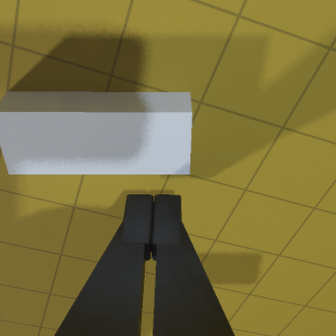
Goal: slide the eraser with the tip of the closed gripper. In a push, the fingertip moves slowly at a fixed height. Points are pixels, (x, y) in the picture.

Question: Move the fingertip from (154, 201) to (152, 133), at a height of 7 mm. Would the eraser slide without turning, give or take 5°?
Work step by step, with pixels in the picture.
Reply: In the picture, it goes mostly up.
The center of mass is at (99, 133).
The push's line passes right of the center of mass.
Pushing up, right of the center of mass, turns it counterclockwise.
Answer: No
